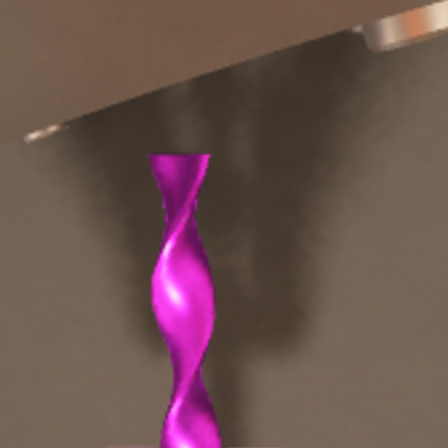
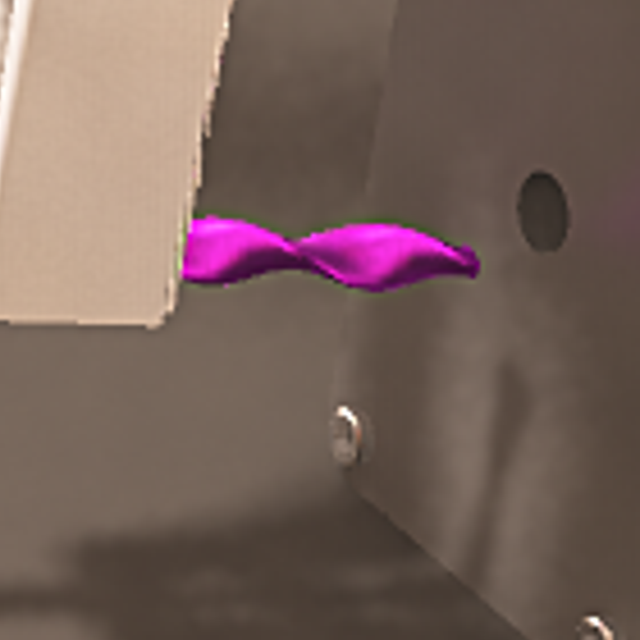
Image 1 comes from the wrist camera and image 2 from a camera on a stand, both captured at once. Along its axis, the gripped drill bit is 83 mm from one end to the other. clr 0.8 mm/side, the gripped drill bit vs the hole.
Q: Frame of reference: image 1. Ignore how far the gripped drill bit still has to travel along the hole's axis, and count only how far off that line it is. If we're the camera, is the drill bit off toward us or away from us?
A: away from us

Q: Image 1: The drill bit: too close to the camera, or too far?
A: Too far

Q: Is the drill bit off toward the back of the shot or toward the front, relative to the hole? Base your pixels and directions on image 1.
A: Toward the back

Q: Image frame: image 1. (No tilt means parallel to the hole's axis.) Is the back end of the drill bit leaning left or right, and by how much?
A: Left, 17°
